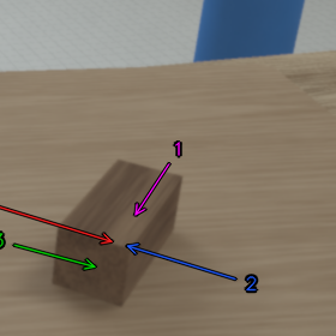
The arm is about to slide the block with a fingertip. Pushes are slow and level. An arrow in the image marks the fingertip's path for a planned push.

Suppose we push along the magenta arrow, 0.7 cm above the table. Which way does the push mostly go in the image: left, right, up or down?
down

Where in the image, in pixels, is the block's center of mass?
(119, 228)

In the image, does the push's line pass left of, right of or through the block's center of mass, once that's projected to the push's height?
Through it

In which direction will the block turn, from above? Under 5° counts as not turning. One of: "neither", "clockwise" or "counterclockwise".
neither
